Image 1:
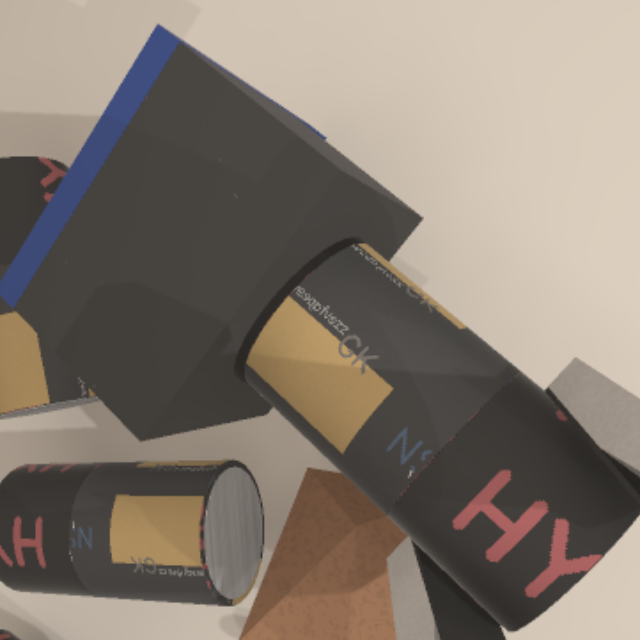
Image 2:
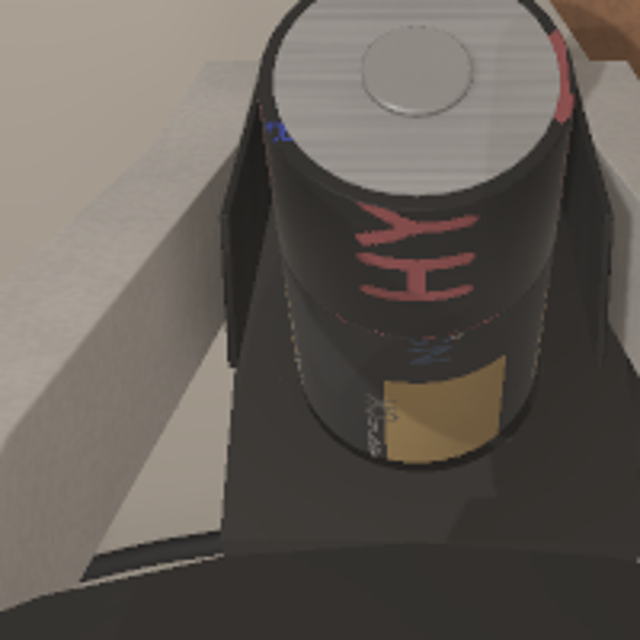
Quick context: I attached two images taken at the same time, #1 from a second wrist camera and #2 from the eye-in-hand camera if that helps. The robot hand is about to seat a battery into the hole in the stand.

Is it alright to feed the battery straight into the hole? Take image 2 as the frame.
Yes. It's lined up and straight, so push it straight in.
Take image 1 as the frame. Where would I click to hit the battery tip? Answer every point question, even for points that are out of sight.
(308, 315)
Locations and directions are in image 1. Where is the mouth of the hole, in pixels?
(301, 312)
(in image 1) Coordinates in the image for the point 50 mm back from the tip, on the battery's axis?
(526, 509)
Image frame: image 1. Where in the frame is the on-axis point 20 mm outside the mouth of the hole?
(382, 385)
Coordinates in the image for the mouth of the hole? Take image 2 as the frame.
(420, 353)
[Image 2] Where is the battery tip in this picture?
(416, 348)
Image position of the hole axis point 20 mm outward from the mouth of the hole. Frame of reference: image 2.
(420, 280)
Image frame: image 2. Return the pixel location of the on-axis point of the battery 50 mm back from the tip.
(416, 136)
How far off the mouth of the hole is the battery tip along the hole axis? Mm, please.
1 mm
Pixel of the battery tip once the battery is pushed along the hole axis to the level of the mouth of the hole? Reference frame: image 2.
(416, 353)
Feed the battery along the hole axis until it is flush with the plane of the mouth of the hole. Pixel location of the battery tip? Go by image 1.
(302, 310)
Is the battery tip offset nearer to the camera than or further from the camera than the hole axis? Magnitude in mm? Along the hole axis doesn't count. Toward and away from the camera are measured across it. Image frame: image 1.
0 mm
